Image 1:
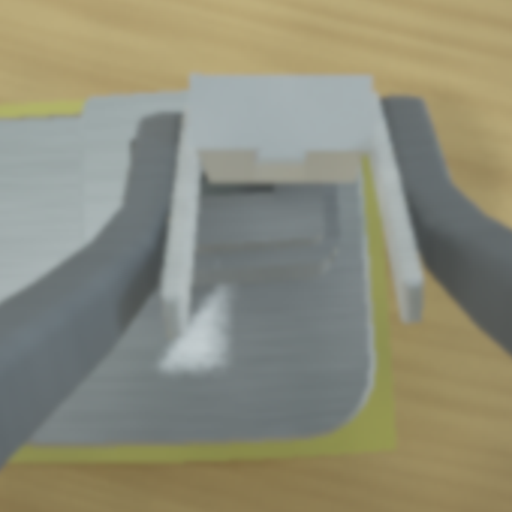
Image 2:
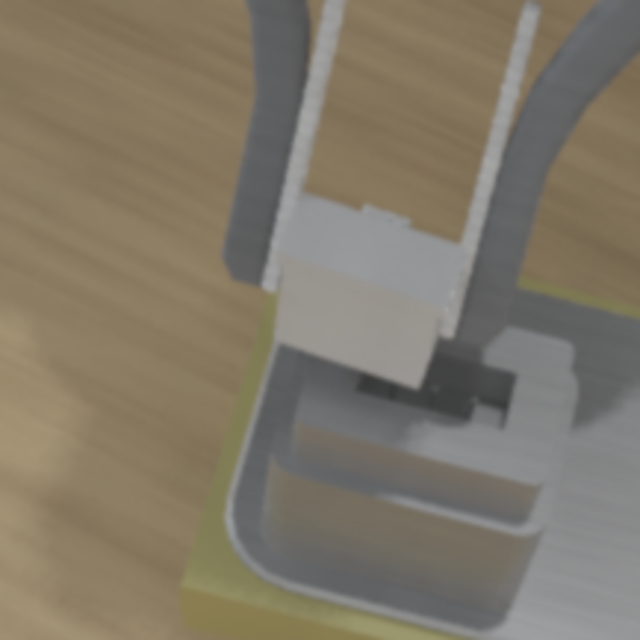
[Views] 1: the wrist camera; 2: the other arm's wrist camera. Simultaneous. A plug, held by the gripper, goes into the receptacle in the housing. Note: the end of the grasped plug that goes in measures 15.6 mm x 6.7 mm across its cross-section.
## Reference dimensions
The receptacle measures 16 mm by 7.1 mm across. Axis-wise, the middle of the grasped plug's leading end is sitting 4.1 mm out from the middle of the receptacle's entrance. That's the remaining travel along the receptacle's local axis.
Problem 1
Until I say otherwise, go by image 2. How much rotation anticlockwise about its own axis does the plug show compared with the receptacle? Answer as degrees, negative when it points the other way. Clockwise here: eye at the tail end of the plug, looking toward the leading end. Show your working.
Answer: Across its leading end, its midline runs from [283, 315] to [427, 363]
Matched to the receptacle, that would run from [282, 319] to [429, 358]
So it's rolled about 4° clockwise
=> -4
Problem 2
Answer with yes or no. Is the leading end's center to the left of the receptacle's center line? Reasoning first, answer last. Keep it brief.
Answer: Leading end at [355, 339], receptacle at [437, 382]
Gap along the axis ≈ 4.1 mm
Pushed straight in, it lands at [351, 359]
Its miss has a component of 88.3 px to the left
Scale that way ≈ 9.58 px/mm
Offset = 88.3 / 9.58 = 9.2 mm
=> yes
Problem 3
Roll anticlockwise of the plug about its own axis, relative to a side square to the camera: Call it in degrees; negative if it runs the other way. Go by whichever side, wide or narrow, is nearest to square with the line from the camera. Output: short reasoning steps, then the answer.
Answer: Across its leading end, its midline runs from [283, 315] to [427, 363]
Square to the camera, that would run from [281, 324] to [430, 354]
So it's rolled about 8° clockwise
=> -8
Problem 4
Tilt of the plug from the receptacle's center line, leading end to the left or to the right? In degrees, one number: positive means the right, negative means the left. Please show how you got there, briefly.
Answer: Leading end at [355, 339]
10 mm back along its center line: [365, 288]
If it were straight, that would be at [366, 287]
The difference has a component of 0.0 px to the left
At about 10.18 px/mm, that's 0.0 / 10.18 = 0.0 mm
Its tail end leans asin(0.0 / 10) = 0° that way
=> 0
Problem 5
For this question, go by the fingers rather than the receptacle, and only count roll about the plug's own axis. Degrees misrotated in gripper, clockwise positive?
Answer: +4°
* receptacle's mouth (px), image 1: [201, 165]
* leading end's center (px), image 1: [282, 152]
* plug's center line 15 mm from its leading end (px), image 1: [280, 117]
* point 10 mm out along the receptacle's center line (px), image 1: [192, 146]
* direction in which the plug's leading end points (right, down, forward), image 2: [-0.10, 0.38, 0.92]
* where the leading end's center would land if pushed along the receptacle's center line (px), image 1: [283, 160]
